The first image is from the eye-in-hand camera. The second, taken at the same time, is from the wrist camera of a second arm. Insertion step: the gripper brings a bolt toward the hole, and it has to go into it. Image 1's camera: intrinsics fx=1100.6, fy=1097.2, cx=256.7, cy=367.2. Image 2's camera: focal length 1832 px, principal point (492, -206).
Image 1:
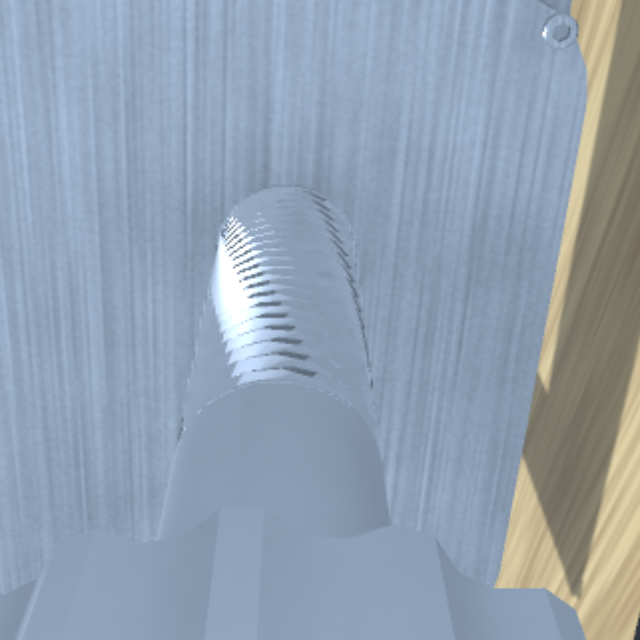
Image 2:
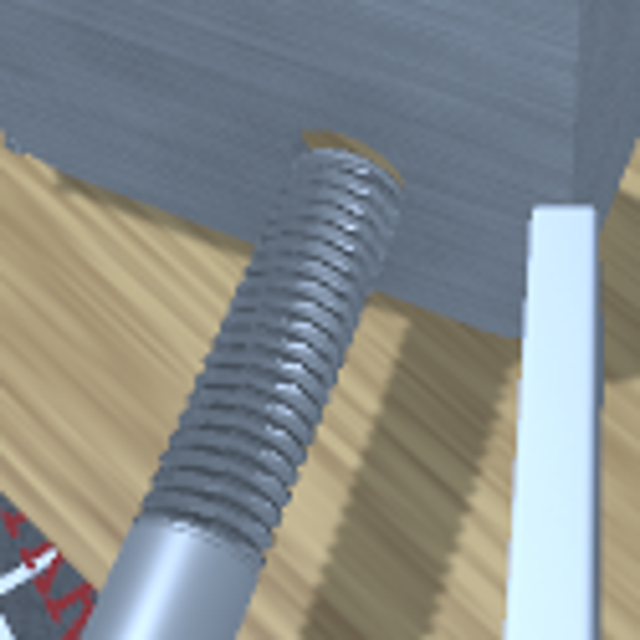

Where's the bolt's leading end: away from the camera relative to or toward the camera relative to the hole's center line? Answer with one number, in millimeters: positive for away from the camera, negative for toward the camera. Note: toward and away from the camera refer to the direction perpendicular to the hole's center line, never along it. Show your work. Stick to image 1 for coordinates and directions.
Image 1: tip at (286, 248), hole at (285, 250)
Image 2: tip at (350, 182), hole at (348, 168)
Let g be the gap along the axis, d the offset away from image 1's camera, and s the offset to the right in image 1
s ≈ 0.1 mm
In image 1 it looks -0.3 mm out along the axis: 0.41 g + 0.91 d = -0.3
In image 2 it looks 1.8 mm out along the axis: 0.9 g + 0.17 d + 0.41 s = 1.8
Solving: g = 2.2 mm, d = -1.3 mm
=> -1.3

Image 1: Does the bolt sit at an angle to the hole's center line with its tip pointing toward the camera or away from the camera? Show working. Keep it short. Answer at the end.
Tip at (286, 248)
50 mm back along its center line: (280, 407)
If it were straight, that would be at (297, 444)
The difference has a component of 36.3 px toward the camera
At about 7.98 px/mm, that's 36.3 / 7.98 = 4.5 mm
Its back end leans asin(4.5 / 50) = 5° that way, so its tip points away from the camera
=> away

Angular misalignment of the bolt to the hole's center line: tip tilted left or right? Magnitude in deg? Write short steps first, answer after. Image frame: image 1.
Tip at (286, 248)
50 mm back along its center line: (280, 407)
If it were straight, that would be at (297, 444)
The difference has a component of 14.9 px left
At about 9.6 px/mm, that's 14.9 / 9.6 = 1.6 mm
Its back end leans asin(1.6 / 50) = 2° that way, so its tip points right
=> right, 2°

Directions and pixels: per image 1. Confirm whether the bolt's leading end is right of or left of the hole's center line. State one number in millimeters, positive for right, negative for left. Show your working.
Tip at (286, 248), hole at (285, 250)
Gap along the axis ≈ 2.2 mm
Pushed straight in, it lands at (285, 241)
Its miss has a component of 0.6 px right
Scale that way ≈ 6.84 px/mm
Offset = 0.6 / 6.84 = 0.1 mm
=> 0.1
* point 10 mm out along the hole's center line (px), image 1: (287, 280)
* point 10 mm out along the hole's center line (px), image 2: (321, 219)
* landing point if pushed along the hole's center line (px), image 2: (355, 171)
